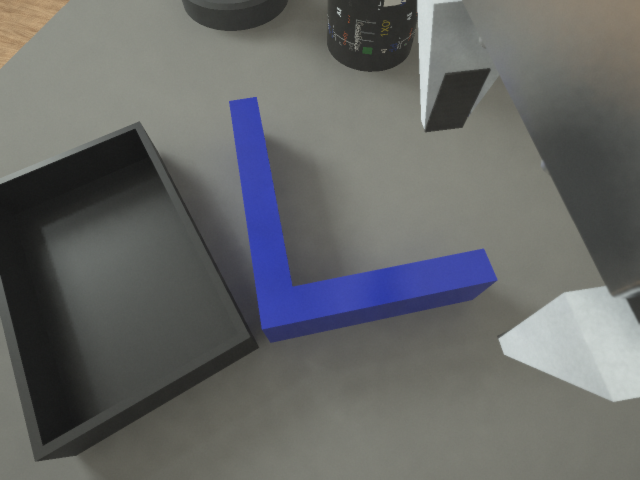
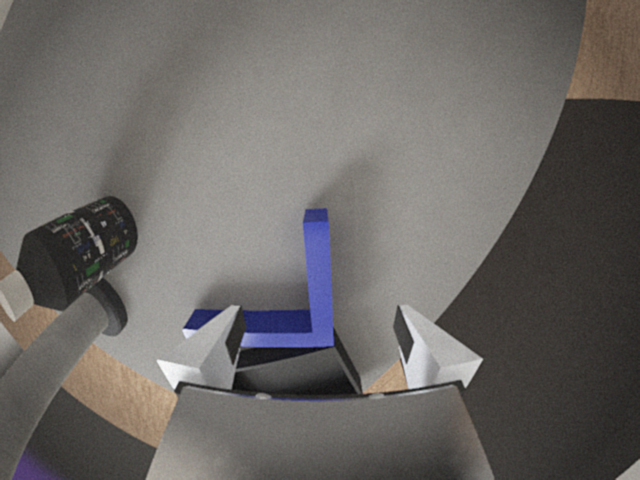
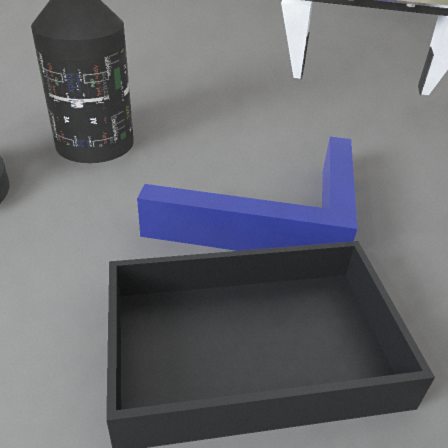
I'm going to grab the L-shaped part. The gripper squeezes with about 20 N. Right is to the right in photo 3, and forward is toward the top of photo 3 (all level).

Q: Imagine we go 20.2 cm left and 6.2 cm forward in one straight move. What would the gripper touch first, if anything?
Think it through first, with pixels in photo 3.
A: Path of the gripper's tip: (359, 82) to (74, 37)
Height above the table: 9.1 cm to 9.1 cm
After 13.0 cm, a finger hits the bottle at (119, 30).
Answer: The bottle
